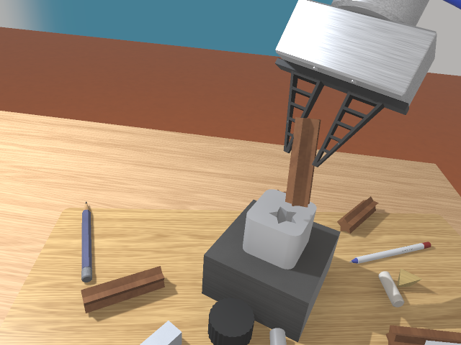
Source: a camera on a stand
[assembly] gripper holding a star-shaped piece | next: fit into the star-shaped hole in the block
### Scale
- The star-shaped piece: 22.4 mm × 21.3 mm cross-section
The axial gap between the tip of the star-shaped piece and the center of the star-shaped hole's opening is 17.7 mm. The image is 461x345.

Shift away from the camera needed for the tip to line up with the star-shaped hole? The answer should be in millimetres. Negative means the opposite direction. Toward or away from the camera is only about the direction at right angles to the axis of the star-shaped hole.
+2.1
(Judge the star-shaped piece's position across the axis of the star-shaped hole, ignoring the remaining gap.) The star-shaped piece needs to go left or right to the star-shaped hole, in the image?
Left
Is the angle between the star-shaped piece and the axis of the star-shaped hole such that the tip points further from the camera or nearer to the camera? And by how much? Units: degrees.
20° nearer
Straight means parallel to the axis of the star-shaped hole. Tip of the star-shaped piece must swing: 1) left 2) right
1
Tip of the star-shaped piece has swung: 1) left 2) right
2
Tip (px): (297, 203)
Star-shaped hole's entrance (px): (284, 215)
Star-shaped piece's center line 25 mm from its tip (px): (301, 177)
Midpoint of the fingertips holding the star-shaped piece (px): (300, 159)
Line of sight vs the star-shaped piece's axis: 76°
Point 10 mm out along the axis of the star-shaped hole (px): (285, 207)
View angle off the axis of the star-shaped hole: 53°
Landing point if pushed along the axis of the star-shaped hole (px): (294, 219)
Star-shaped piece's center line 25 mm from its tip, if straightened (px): (302, 180)
